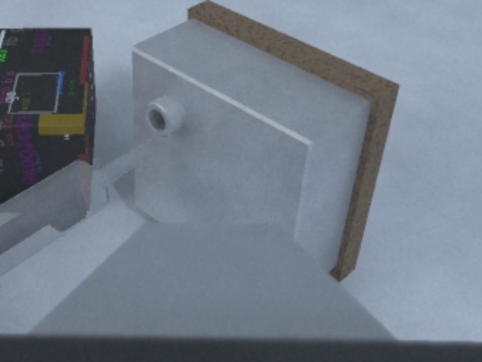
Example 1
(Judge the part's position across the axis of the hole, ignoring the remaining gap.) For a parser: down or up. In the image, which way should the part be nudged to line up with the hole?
up

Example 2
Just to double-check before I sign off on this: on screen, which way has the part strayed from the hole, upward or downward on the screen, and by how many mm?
Downward, 5.4 mm

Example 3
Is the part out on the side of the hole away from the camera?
Yes

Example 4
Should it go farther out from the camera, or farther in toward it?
Farther in toward the camera, 7.3 mm.
